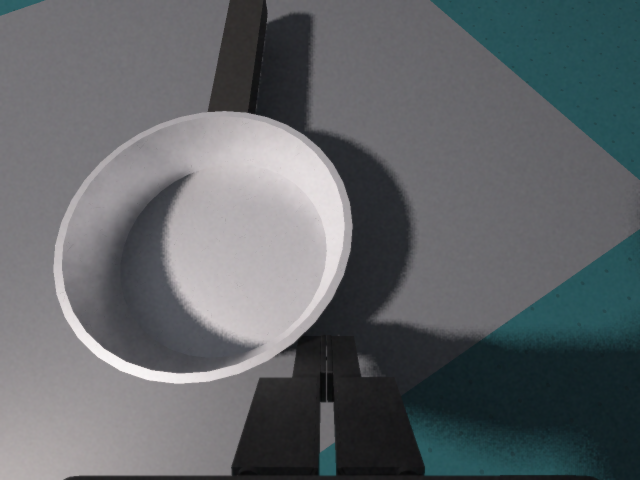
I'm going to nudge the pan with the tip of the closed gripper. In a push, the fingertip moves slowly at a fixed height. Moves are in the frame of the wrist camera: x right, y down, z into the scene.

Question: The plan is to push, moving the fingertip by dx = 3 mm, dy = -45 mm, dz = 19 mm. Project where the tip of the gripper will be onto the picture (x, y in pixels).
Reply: [331, 242]

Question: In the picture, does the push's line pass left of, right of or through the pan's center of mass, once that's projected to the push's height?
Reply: Right of it

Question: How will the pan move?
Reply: It slides, and turns counterclockwise by about 25° (seen from above).

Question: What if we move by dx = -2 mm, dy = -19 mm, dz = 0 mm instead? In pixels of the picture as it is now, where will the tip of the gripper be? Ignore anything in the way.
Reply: [322, 304]
